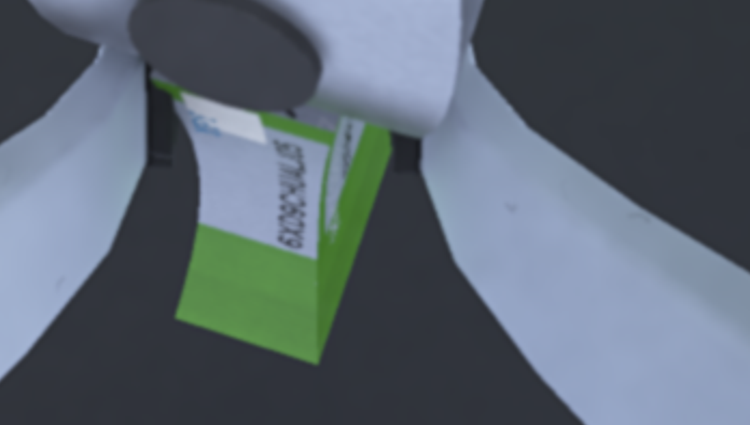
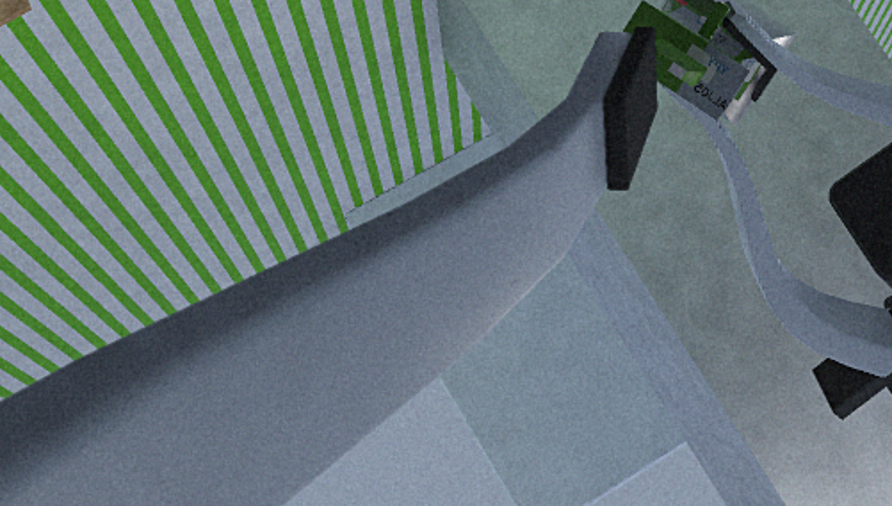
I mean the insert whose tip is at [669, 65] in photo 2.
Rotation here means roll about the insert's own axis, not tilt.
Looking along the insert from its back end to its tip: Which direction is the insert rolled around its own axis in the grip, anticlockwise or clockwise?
Clockwise

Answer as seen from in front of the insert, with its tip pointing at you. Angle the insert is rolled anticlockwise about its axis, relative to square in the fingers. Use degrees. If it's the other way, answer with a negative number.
+17

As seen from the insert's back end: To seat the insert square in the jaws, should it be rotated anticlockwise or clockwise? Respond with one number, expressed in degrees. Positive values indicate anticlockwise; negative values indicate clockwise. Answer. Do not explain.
+17
